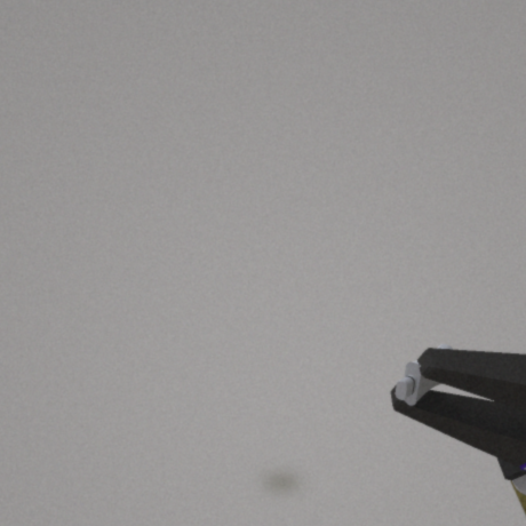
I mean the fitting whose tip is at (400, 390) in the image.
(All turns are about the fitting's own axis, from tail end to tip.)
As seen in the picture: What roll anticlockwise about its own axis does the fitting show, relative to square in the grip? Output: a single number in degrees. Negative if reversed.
+28

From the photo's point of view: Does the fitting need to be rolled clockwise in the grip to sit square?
yes

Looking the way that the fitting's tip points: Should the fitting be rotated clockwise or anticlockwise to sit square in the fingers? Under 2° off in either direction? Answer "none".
anticlockwise

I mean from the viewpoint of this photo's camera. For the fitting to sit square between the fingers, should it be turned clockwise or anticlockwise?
clockwise
